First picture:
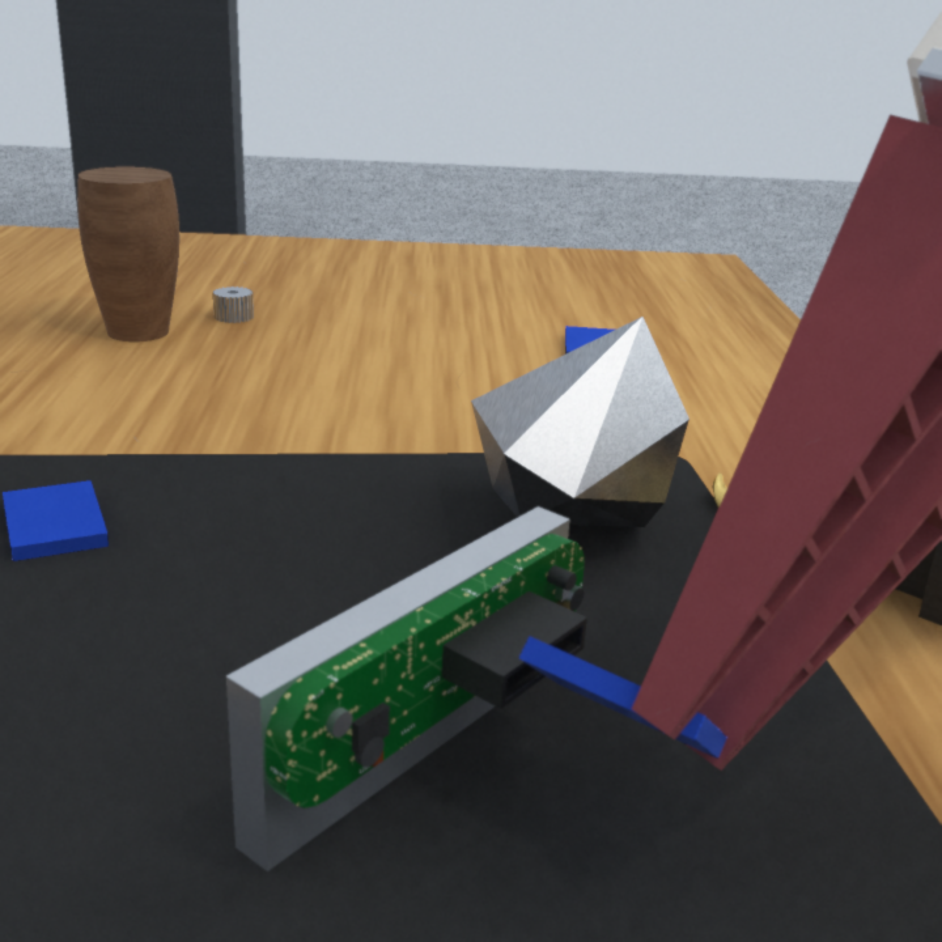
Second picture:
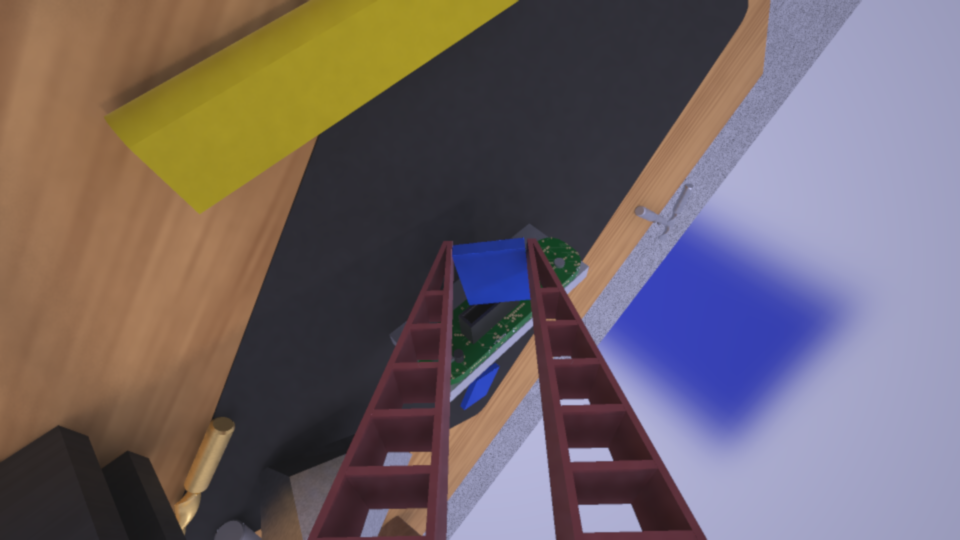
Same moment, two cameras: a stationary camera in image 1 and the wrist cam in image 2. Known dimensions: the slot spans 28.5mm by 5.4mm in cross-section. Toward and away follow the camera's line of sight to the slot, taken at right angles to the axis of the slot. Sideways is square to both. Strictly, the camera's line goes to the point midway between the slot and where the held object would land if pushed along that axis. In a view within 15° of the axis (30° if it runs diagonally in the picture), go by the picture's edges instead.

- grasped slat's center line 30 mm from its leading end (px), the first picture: [667, 718]
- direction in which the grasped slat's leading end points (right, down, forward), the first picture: [-0.83, -0.32, 0.47]
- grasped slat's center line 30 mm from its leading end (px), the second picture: [491, 261]
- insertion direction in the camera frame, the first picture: [-0.77, -0.30, 0.56]

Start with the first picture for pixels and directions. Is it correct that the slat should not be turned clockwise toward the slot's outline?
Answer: Yes

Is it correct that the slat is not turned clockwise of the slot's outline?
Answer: No

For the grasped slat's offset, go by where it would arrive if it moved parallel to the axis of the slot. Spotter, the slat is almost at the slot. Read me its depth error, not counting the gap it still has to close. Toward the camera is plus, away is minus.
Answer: +4.5 mm
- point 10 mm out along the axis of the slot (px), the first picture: [582, 679]
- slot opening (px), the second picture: [489, 300]
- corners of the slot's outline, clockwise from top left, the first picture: [507, 679], [582, 626], [580, 645], [505, 699]
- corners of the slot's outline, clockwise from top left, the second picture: [463, 315], [507, 278], [515, 285], [471, 323]
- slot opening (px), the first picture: [545, 661]
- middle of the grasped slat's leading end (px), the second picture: [499, 297]
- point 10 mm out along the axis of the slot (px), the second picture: [489, 288]

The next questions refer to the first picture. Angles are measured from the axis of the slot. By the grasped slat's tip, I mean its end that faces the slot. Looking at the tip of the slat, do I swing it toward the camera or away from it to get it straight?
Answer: Away

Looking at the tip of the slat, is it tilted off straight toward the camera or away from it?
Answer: Toward
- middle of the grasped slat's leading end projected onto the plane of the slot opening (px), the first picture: [537, 657]
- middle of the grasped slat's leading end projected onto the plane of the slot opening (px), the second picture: [499, 299]

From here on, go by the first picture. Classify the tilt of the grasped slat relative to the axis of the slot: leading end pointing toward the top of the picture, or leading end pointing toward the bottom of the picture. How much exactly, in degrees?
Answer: down, 1.4°
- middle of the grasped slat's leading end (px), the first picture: [543, 660]
